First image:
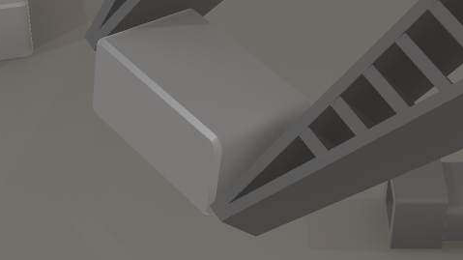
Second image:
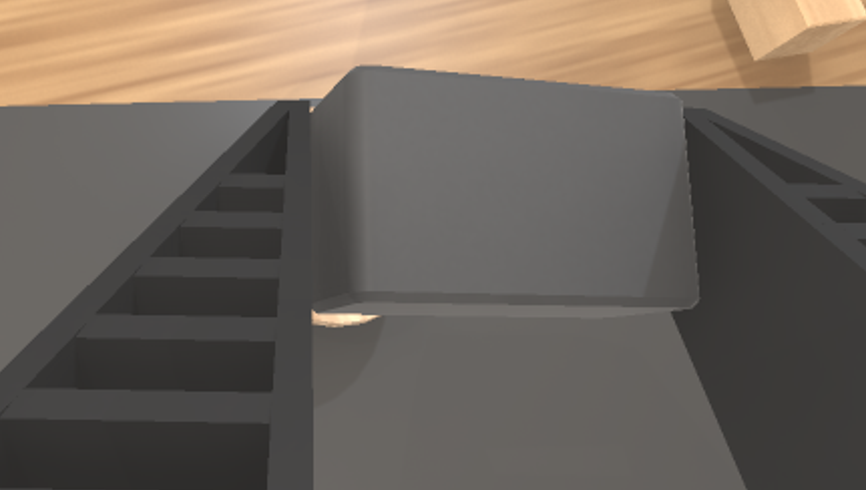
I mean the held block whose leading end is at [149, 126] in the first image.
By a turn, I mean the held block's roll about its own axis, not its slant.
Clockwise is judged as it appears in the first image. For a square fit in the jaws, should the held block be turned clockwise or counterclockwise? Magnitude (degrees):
clockwise, 15°
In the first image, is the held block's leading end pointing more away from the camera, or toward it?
toward
